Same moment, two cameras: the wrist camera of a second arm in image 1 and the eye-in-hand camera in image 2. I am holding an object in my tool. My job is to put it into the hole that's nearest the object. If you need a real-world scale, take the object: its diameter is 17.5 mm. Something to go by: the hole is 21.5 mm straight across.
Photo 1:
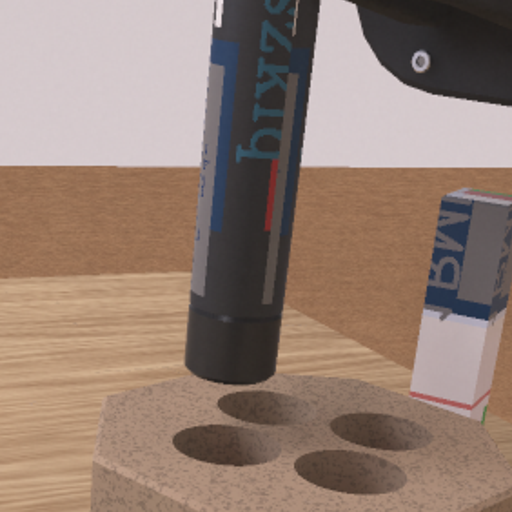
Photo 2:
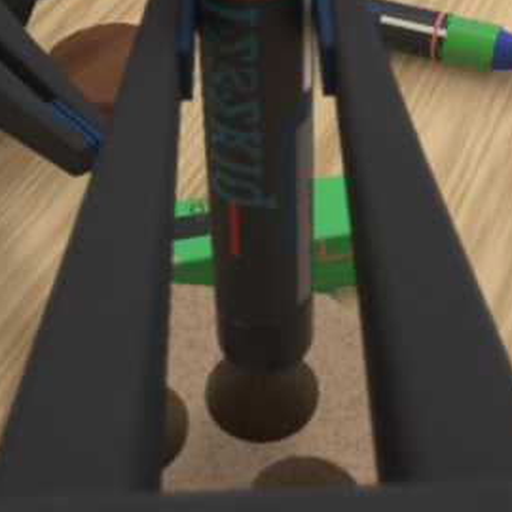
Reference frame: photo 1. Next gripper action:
It's lined up and straight, so push it straight in.
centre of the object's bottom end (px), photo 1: (229, 371)
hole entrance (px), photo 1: (227, 444)
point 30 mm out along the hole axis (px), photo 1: (241, 292)
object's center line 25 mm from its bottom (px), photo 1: (243, 238)
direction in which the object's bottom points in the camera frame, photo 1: [-0.09, 0.89, 0.44]
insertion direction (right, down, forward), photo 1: [-0.08, 0.90, 0.44]
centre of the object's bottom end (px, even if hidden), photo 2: (265, 336)
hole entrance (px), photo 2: (261, 391)
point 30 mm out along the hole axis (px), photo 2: (260, 278)
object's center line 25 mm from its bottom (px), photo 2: (262, 236)
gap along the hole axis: 14.8 mm
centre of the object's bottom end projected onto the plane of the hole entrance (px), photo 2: (265, 389)
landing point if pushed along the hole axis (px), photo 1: (222, 444)
